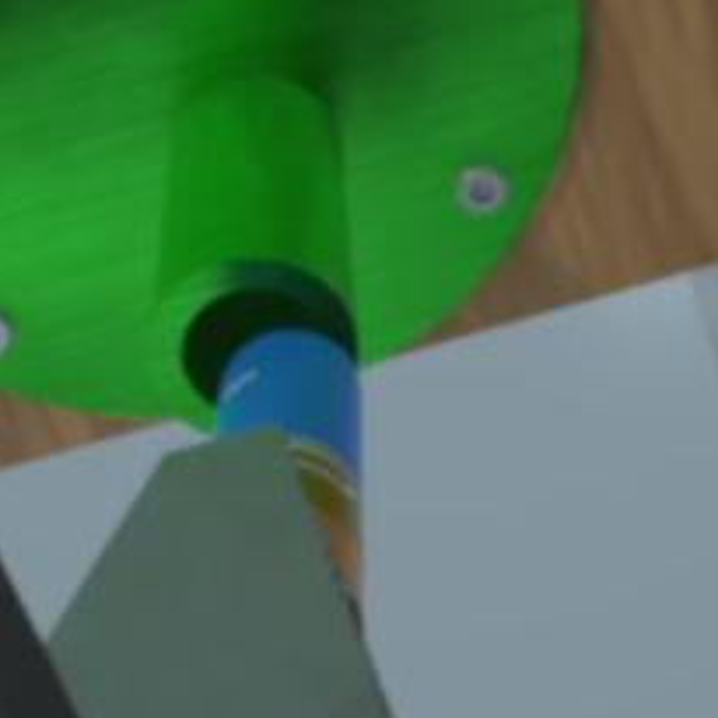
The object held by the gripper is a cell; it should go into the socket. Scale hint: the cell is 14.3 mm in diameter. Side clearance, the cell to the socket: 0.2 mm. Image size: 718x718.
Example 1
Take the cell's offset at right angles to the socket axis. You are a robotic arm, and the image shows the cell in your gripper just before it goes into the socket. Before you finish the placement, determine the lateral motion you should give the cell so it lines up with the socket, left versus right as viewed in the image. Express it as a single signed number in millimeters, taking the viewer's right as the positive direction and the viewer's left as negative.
-3.9 mm
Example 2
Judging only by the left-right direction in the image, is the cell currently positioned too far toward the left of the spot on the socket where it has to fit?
No
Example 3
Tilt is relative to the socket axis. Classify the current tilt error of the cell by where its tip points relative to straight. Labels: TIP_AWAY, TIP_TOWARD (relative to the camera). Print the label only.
TIP_AWAY
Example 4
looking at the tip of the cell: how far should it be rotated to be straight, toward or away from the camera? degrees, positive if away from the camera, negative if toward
-10.6°
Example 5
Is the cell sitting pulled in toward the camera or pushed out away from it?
Pushed out away from the camera, 3.7 mm.
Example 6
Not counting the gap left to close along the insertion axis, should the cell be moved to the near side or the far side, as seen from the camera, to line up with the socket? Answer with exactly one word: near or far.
near
